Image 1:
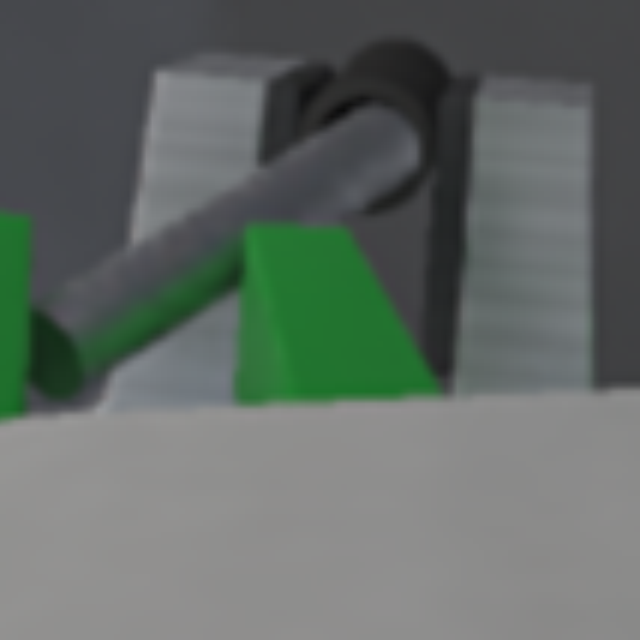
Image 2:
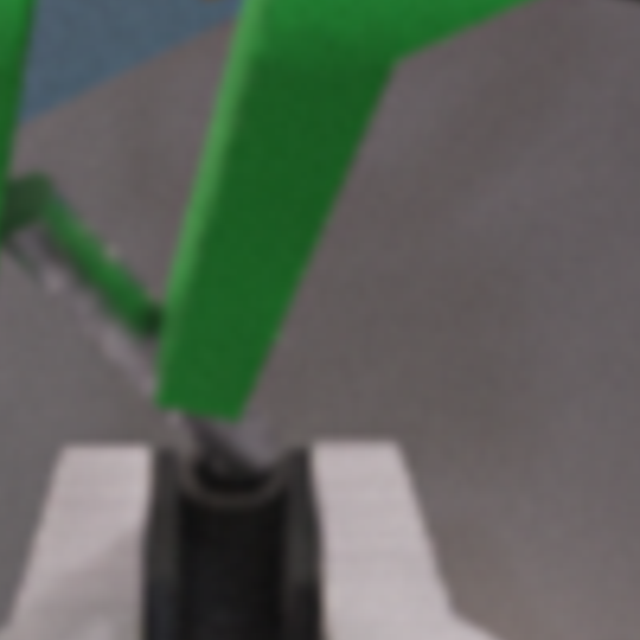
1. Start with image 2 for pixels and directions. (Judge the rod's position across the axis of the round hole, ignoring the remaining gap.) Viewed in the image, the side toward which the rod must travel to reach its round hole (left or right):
Left

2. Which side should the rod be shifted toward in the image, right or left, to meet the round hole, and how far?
Left, 1 mm

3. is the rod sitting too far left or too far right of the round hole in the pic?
too far right

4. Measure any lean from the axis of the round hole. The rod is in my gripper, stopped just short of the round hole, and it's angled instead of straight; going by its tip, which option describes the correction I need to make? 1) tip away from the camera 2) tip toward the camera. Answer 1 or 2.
2

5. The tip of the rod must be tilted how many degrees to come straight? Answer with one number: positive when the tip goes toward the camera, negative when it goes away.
+17°

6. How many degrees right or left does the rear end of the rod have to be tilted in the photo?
28° right.

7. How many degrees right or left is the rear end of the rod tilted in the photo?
28° left.

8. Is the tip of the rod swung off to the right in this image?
Yes.
